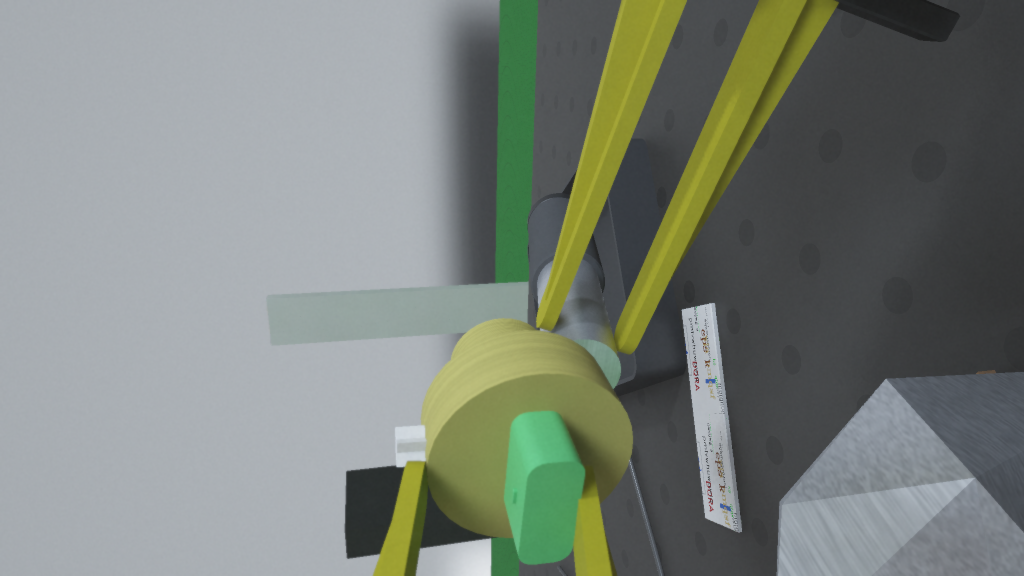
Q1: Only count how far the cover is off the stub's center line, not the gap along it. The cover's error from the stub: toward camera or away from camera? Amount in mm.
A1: Toward camera, 7.5 mm.
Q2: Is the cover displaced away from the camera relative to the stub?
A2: No
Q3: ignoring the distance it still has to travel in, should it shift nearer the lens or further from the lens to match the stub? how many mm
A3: further from the lens, 7.5 mm
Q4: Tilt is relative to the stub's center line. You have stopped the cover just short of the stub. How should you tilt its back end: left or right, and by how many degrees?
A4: Left, 12°
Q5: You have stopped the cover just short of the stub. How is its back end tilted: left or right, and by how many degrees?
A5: Right, 12°
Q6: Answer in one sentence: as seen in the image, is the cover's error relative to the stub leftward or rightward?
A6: Its error is leftward.
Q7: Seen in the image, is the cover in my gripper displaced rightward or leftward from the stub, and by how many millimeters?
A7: Leftward, 20.1 mm
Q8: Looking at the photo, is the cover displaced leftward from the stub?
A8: Yes
